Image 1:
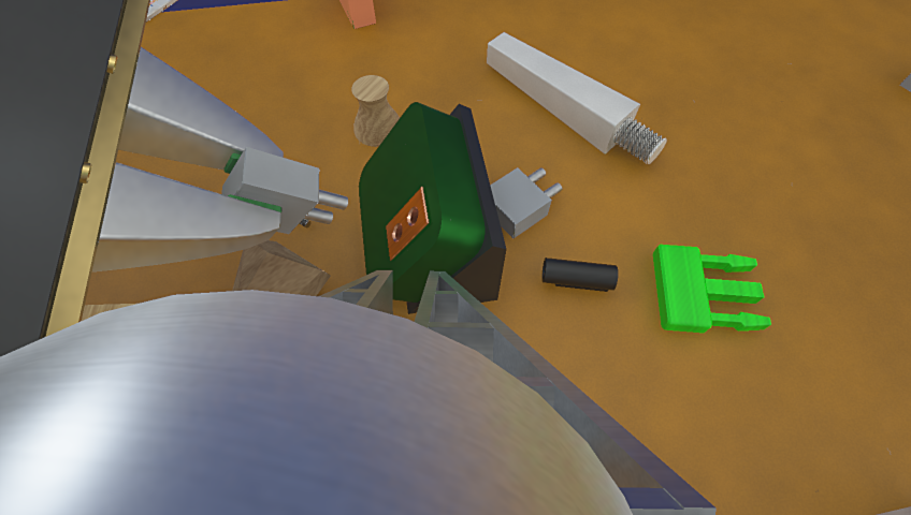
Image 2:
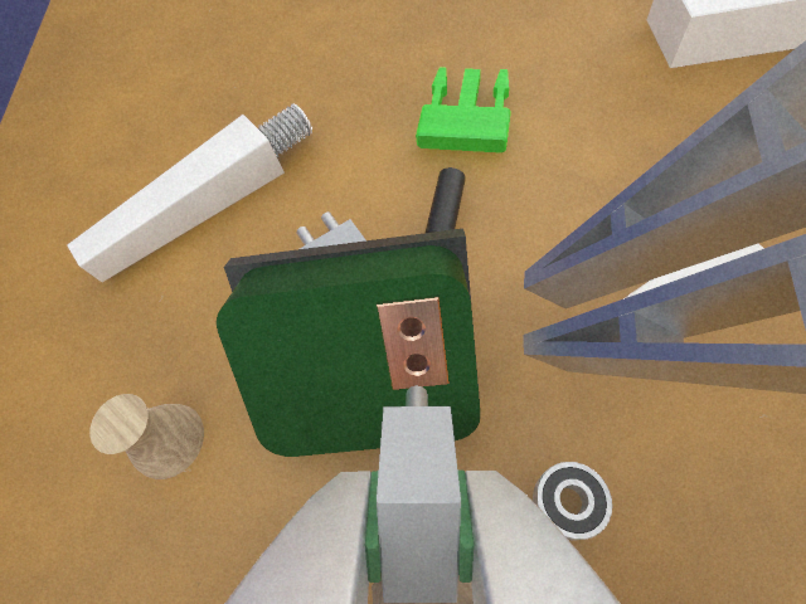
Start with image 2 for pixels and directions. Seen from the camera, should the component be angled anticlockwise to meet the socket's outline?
Yes

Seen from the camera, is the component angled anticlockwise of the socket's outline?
No

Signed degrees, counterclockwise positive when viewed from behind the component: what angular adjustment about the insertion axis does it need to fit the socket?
+6

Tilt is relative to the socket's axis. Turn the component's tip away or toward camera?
toward

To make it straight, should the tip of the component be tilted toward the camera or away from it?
The tip should be tilted 2° toward the camera.

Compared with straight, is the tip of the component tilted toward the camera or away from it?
The tip is tilted 2° away from the camera.
